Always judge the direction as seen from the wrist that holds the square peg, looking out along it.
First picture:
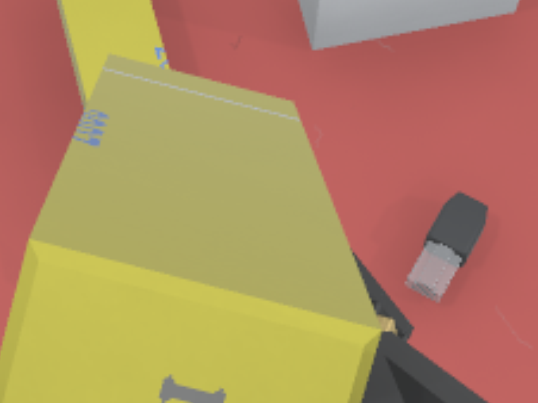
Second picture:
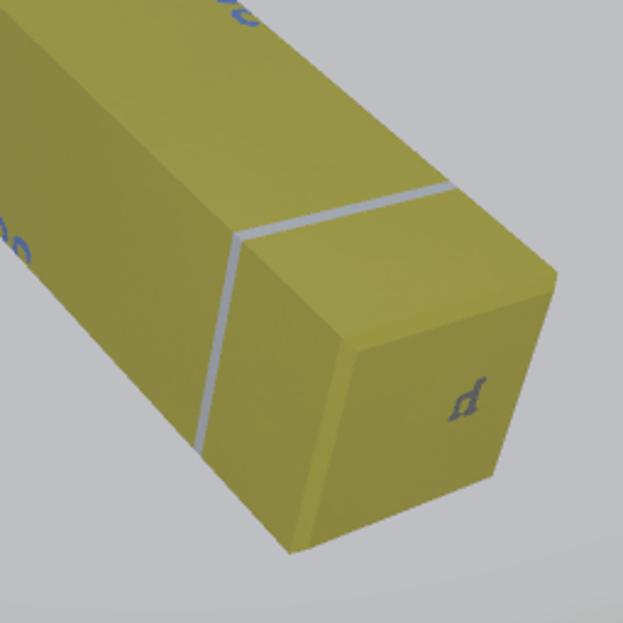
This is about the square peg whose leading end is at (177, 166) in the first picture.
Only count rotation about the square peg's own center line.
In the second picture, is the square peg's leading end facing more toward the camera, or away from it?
Toward
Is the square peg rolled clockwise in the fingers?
Yes
